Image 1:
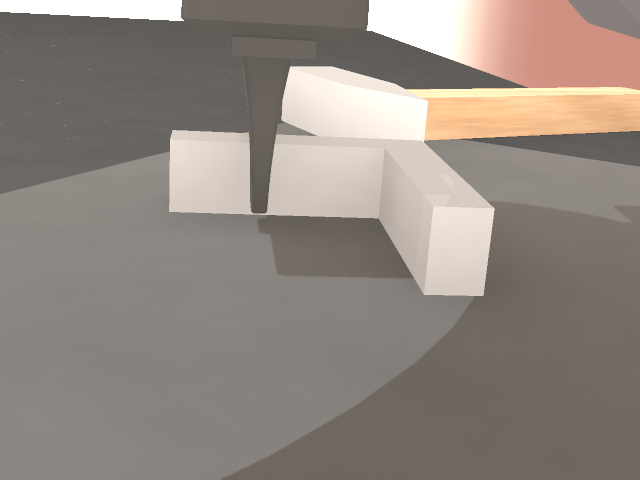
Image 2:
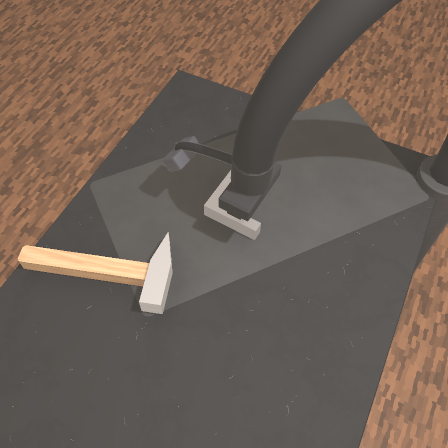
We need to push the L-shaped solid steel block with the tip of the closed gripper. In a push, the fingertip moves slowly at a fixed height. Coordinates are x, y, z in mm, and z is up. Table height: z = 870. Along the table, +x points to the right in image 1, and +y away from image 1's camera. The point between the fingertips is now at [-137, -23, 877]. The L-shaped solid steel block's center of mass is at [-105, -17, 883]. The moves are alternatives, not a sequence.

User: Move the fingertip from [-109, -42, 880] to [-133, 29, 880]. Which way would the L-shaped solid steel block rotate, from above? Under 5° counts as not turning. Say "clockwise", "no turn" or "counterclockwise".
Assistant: clockwise

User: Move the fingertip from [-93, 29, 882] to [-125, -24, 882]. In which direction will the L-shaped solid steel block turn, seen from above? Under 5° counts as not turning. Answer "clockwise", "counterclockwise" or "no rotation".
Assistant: counterclockwise

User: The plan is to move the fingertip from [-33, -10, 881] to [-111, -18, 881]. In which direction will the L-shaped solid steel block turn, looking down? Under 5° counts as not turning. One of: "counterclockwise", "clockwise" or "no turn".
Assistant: no turn

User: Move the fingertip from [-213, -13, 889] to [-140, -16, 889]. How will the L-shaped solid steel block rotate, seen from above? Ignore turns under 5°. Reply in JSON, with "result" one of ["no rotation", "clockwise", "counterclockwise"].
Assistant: {"result": "no rotation"}

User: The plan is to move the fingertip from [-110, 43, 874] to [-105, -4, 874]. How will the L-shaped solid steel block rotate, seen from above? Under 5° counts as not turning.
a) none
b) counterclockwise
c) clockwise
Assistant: a

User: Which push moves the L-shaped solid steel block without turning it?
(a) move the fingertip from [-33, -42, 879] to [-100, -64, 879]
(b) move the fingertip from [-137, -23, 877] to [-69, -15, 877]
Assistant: (b)

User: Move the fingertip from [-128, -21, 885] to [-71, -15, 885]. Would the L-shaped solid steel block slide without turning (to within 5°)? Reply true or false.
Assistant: true

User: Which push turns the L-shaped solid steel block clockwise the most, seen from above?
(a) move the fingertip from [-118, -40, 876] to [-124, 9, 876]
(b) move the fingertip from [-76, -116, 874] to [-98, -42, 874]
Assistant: (a)

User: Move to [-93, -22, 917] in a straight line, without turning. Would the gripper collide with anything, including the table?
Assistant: No

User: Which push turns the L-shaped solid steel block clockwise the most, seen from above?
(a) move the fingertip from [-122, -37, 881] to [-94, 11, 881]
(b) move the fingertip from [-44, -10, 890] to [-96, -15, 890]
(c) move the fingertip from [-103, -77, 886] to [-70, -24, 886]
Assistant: (a)

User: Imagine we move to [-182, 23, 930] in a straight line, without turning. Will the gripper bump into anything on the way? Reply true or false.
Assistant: true
